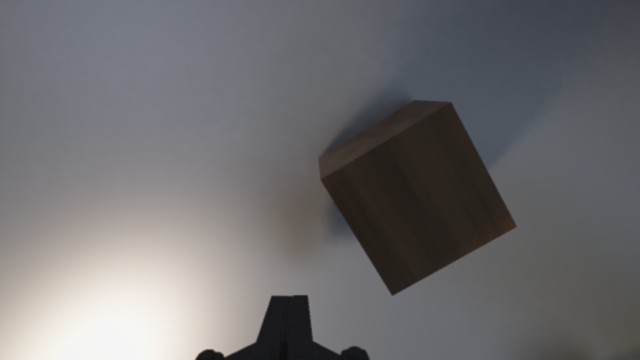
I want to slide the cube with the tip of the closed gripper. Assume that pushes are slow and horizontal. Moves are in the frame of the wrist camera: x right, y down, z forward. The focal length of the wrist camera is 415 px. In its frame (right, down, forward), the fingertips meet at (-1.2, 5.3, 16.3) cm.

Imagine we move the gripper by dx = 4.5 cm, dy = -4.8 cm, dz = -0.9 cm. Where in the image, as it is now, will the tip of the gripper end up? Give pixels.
(410, 192)

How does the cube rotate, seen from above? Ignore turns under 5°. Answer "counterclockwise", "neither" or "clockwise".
neither
